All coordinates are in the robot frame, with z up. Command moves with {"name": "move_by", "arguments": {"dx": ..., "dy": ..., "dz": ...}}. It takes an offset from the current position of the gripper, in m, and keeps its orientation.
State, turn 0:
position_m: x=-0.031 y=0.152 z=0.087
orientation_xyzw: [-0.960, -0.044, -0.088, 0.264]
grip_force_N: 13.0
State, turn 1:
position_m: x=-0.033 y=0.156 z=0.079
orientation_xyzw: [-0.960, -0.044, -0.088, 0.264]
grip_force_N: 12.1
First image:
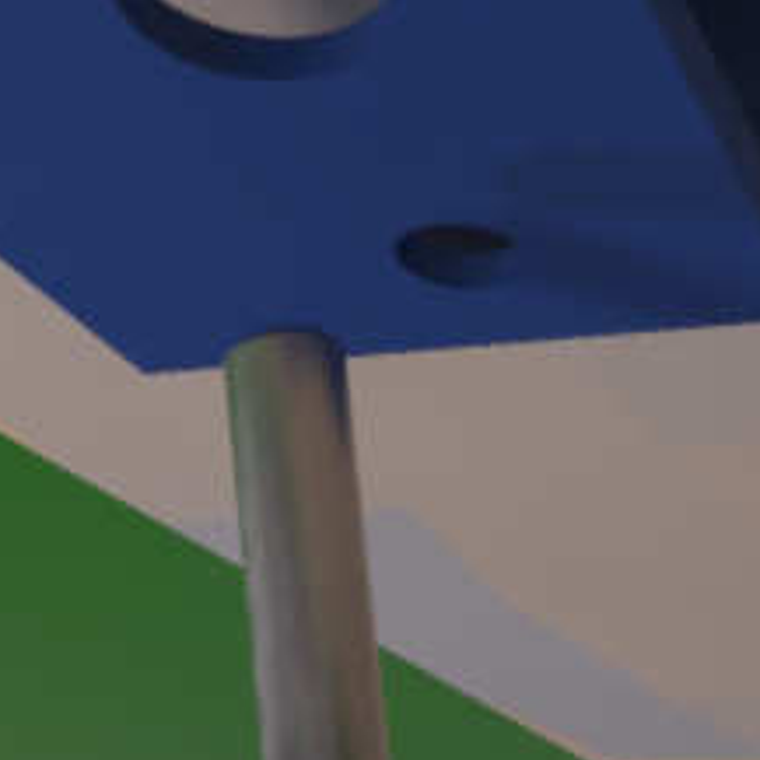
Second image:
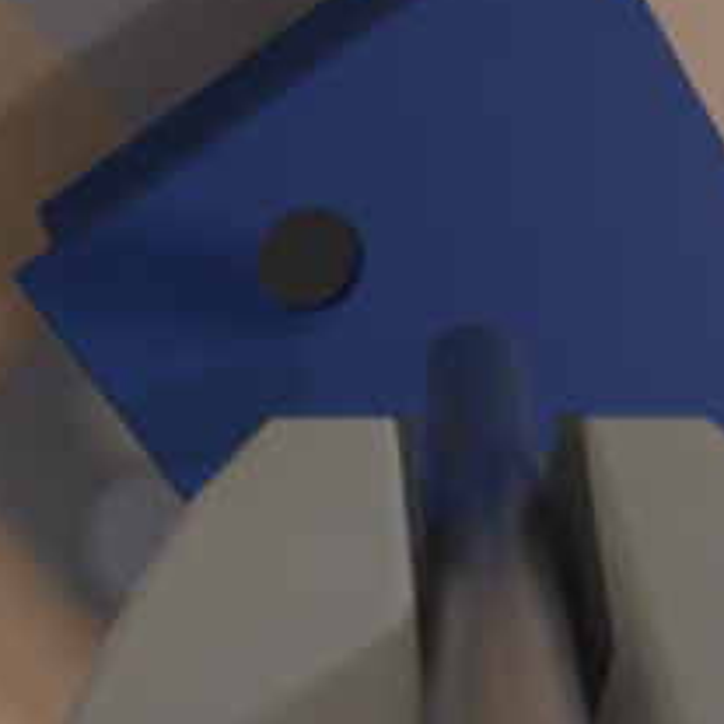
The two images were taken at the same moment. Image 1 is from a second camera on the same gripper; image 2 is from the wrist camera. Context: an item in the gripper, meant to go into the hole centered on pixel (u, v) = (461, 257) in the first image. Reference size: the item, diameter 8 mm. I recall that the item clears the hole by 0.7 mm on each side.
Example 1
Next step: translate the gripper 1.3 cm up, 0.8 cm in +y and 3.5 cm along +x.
{"name": "move_by", "arguments": {"dx": 0.035, "dy": 0.008, "dz": 0.013}}
